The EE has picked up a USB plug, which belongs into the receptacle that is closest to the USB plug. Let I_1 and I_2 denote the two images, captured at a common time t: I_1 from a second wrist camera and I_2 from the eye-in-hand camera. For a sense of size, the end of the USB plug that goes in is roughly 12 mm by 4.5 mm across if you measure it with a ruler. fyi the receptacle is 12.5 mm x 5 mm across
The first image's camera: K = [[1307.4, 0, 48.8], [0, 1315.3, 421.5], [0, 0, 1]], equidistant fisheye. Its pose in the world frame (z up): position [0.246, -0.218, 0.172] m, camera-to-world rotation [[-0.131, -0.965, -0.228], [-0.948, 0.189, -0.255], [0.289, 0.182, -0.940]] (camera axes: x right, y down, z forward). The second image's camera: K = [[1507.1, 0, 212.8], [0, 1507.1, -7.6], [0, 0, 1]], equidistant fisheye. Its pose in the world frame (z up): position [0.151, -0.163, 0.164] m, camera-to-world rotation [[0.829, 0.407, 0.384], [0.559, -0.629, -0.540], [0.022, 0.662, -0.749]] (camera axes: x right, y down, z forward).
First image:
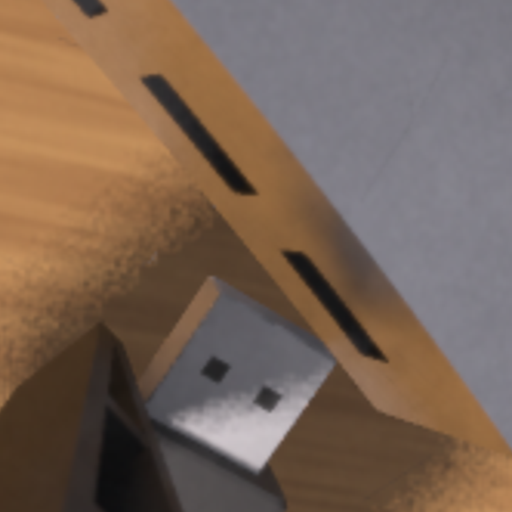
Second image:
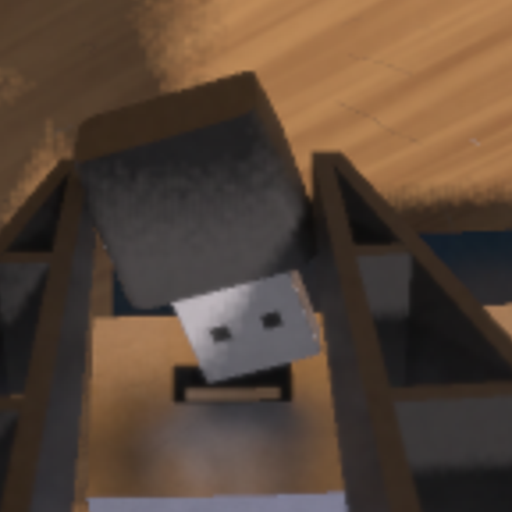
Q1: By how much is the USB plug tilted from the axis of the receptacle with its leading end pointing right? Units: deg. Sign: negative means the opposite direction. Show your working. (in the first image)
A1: Leading end at [274, 317]
10 mm back along its center line: [207, 415]
If it were straight, that would be at [189, 403]
The difference has a component of 20.0 px right
At about 12.28 px/mm, that's 20.0 / 12.28 = 1.6 mm
Its tail end leans asin(1.6 / 10) = 9° that way, so its leading end points left
Final answer: -9

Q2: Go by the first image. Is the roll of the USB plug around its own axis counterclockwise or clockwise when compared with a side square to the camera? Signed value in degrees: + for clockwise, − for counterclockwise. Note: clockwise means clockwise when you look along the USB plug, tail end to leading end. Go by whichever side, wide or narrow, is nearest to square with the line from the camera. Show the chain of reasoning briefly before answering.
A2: Across its leading end, its midline runs from [215, 281] to [331, 351]
Square to the camera, that would run from [214, 275] to [334, 359]
So it's rolled about 24° clockwise
Final answer: 24

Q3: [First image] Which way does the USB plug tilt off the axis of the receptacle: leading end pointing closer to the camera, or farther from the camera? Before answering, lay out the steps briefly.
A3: If it were straight, the USB plug would be seen about 75° from end-on
It's seen about 99° from end-on
Its tail end leans 99 - 75 = 24° farther from the camera, so its leading end points closer to the camera
Final answer: Closer
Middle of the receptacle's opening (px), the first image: [334, 306]
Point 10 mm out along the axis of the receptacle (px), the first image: [253, 391]
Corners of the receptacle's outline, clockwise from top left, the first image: [277, 248], [305, 252], [391, 364], [361, 355]
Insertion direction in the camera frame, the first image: [0.71, -0.70, 0.08]
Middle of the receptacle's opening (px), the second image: [232, 383]
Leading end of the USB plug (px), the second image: [264, 356]
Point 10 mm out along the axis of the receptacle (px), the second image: [232, 326]
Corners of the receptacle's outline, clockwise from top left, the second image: [171, 364], [291, 361], [294, 401], [172, 404]
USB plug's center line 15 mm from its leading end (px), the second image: [215, 239]
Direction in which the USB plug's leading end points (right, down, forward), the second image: [0.33, 0.87, 0.37]
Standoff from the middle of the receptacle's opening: 4.7 mm
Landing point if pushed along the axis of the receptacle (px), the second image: [263, 382]
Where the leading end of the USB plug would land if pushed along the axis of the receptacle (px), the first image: [312, 277]

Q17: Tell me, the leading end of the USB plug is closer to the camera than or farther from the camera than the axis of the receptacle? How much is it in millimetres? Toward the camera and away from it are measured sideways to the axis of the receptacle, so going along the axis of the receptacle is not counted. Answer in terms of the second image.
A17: 0.1 mm farther
